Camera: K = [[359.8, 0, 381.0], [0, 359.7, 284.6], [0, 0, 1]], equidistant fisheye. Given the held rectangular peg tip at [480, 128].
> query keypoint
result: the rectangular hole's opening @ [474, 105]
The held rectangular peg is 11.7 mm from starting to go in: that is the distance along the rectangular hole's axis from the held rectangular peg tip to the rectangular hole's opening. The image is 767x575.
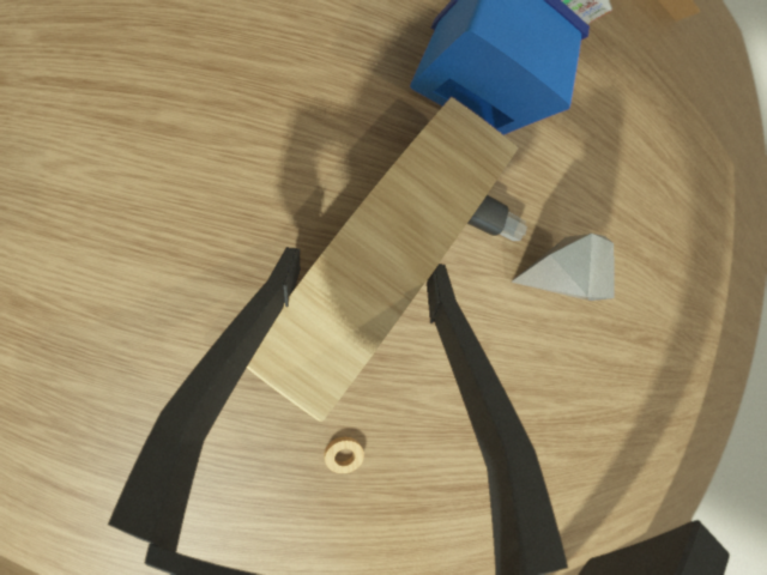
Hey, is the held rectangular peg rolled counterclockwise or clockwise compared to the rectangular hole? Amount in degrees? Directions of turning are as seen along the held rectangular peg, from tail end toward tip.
counterclockwise, 16 deg
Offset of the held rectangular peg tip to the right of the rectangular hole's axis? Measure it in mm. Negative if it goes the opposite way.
+6
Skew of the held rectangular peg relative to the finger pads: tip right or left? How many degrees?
right, 30 deg
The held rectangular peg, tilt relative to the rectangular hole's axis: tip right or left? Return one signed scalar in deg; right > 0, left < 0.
+15
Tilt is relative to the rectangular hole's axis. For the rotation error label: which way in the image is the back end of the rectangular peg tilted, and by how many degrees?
Left, 15°
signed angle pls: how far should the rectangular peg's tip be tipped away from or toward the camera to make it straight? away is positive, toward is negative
-7°
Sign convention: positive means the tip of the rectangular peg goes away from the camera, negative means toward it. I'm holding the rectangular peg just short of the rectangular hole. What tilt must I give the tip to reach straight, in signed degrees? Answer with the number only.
-7
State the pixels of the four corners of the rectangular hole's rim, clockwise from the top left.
[432, 91], [449, 78], [515, 120], [494, 129]
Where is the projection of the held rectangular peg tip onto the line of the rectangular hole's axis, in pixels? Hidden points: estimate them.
[467, 124]
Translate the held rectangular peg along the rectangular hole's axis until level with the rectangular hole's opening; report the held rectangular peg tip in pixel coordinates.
[486, 109]
